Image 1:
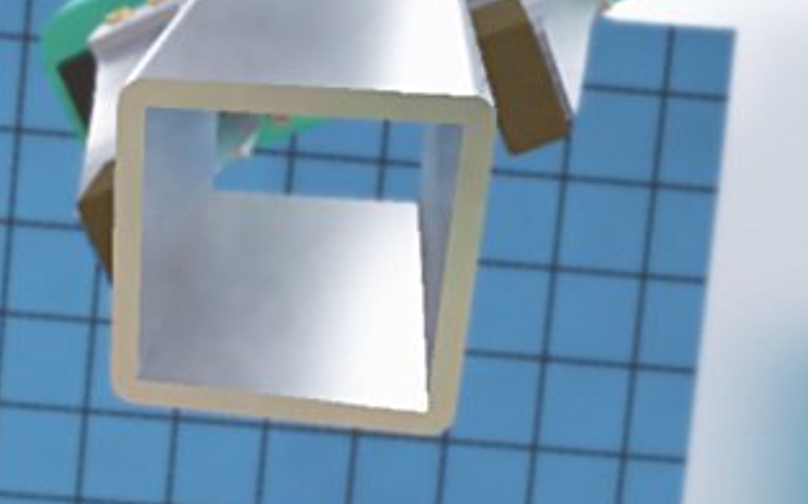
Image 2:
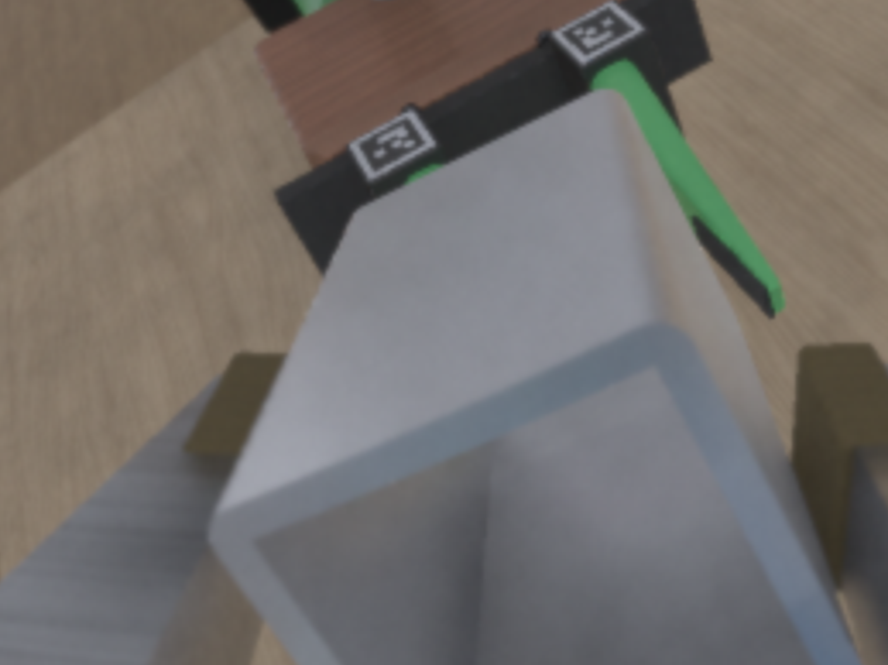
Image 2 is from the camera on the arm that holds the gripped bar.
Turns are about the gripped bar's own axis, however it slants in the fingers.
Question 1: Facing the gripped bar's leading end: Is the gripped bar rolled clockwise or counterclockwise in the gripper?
Clockwise
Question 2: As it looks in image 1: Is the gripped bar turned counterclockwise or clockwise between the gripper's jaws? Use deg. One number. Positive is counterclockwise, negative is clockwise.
-26.2
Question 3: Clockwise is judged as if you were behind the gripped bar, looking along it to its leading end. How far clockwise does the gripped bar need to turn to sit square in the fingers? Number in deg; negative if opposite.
26.2
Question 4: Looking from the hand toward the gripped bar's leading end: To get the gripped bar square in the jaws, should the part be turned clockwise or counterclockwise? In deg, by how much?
Clockwise, 26.2 degrees
